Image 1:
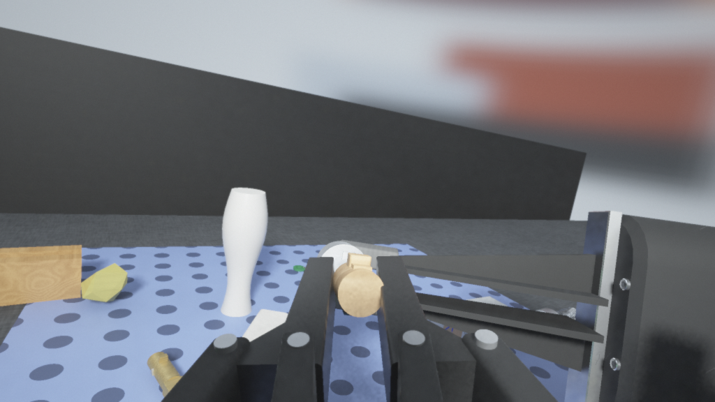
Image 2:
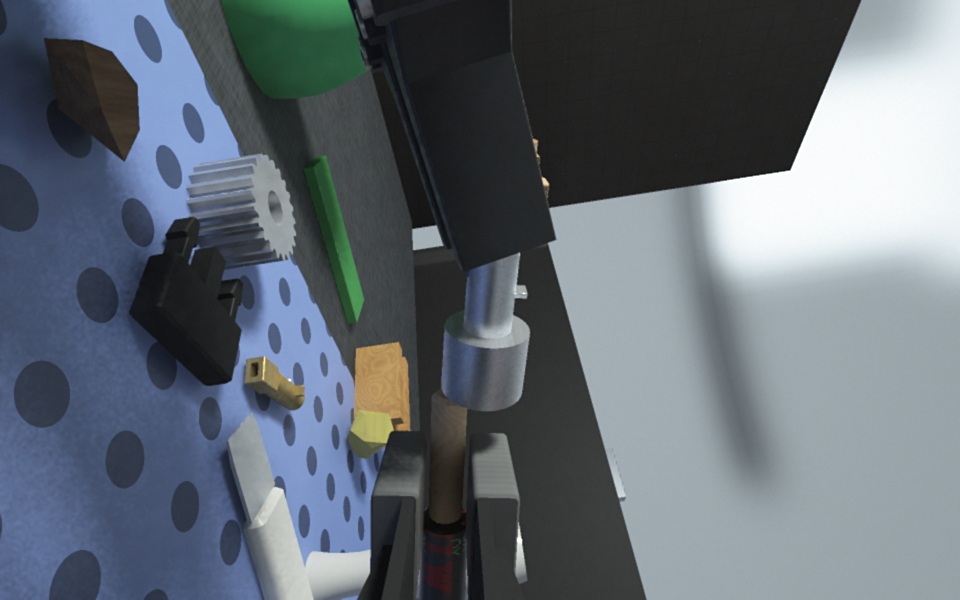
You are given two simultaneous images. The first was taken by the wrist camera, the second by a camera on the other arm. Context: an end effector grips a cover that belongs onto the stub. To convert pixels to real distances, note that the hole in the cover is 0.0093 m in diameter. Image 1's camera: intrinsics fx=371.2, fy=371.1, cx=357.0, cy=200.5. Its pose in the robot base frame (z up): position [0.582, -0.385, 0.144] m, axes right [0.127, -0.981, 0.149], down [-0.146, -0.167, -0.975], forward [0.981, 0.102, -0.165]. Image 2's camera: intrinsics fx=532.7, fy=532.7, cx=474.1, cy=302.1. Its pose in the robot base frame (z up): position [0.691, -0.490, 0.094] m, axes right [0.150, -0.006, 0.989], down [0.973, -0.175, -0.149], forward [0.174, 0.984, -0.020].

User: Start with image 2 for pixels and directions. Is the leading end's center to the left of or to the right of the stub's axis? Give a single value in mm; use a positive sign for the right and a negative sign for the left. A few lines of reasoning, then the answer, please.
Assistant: Leading end at [481, 387], stub at [449, 393]
Gap along the axis ≈ 1.5 mm
Pushed straight on, it lands at [481, 393]
Its miss has a component of 31.4 px to the right
Scale that way ≈ 4.08 px/mm
Offset = 31.4 / 4.08 = 7.7 mm
Answer: 7.7
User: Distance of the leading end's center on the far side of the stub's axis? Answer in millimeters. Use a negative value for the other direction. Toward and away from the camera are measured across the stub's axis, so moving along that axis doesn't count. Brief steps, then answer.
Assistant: Leading end at [481, 387], stub at [449, 393]
Gap along the axis ≈ 1.5 mm
Pushed straight on, it lands at [481, 393]
Its miss has a component of 1.1 px further from the camera
Scale that way ≈ 1.82 px/mm
Offset = 1.1 / 1.82 = 0.6 mm
Answer: 0.6
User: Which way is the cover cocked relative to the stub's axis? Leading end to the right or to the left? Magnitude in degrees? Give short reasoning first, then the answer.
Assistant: Leading end at [481, 387]
30 mm back along its center line: [492, 273]
If it were straight, that would be at [488, 268]
The difference has a component of 3.8 px to the right
At about 4.43 px/mm, that's 3.8 / 4.43 = 0.9 mm
Its rear end leans asin(0.9 / 30) = 2° that way, so its leading end points to the left
Answer: Left, 2°
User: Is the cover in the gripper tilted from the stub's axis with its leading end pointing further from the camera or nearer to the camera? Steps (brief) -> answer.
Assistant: Leading end at [481, 387]
30 mm back along its center line: [492, 273]
If it were straight, that would be at [488, 268]
The difference has a component of 4.2 px nearer to the camera
At about 1.0 px/mm, that's 4.2 / 1.0 = 4.2 mm
Its rear end leans asin(4.2 / 30) = 8° that way, so its leading end points further from the camera
Answer: Further
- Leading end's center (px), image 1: [338, 264]
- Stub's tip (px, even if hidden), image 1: [337, 281]
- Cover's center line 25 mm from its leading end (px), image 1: [345, 273]
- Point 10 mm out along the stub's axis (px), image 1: [335, 286]
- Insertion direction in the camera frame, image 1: [-0.01, 0.03, 1.00]
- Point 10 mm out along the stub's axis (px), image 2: [451, 355]
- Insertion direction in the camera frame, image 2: [-0.05, 0.96, 0.28]
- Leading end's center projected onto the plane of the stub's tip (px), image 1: [338, 263]
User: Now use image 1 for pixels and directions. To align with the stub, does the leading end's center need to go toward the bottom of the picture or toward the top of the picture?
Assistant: Down
